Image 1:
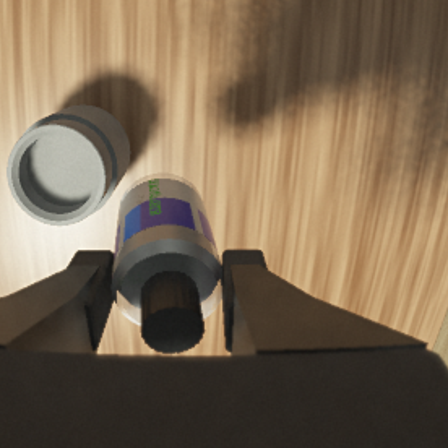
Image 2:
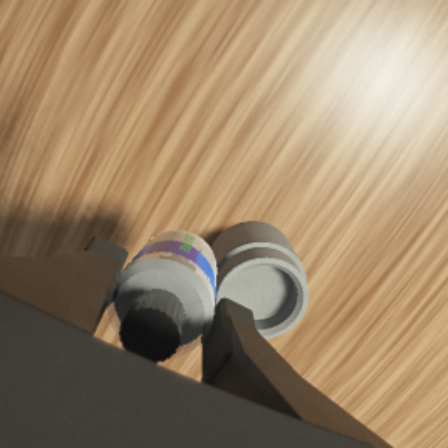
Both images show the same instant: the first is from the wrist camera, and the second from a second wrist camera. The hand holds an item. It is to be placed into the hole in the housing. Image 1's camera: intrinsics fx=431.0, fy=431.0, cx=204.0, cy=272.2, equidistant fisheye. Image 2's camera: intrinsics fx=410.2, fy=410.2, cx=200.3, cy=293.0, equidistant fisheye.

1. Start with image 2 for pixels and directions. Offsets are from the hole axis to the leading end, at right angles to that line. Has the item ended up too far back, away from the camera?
No
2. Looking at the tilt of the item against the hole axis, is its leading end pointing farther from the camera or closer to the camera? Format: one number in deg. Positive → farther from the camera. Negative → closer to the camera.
+10
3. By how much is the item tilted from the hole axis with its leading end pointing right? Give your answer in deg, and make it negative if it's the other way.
+2
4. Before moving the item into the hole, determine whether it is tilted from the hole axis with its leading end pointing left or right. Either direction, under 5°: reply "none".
none
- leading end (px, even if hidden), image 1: (161, 209)
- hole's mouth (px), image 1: (54, 177)
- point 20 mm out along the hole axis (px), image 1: (33, 195)
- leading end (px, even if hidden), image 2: (177, 267)
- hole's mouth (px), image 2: (262, 301)
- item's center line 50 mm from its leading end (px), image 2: (151, 331)
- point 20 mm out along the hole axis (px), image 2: (270, 329)
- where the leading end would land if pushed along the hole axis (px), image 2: (180, 244)
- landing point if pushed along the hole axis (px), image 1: (167, 189)
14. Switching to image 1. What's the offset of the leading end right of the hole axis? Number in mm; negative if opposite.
+39
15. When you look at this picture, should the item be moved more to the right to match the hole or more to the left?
left
